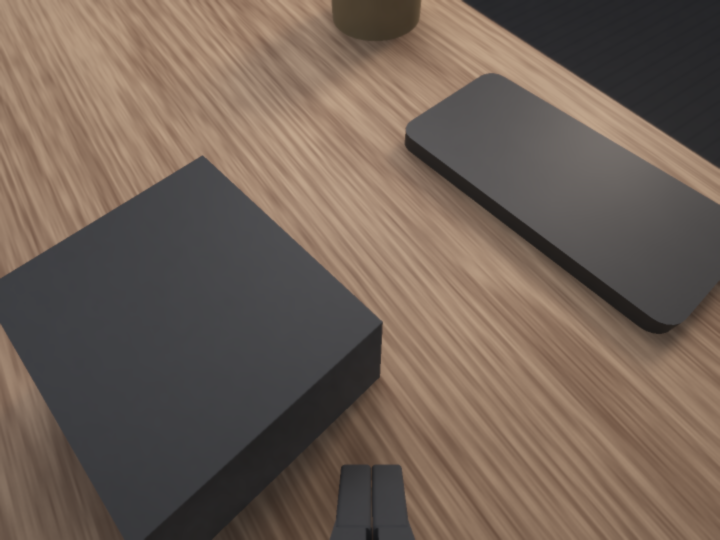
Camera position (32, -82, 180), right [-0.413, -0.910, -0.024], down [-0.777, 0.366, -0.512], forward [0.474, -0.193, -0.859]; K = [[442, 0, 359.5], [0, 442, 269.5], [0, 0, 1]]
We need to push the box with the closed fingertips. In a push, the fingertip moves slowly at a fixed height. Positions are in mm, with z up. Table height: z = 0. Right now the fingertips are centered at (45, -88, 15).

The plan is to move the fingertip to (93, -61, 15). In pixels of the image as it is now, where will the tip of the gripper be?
(253, 386)

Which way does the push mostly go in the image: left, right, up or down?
left

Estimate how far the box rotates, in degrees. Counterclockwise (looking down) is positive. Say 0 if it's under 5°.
0

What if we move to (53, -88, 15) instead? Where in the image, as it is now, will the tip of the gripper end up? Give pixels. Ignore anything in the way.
(361, 459)

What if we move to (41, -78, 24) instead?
(349, 507)

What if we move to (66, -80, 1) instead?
(328, 442)
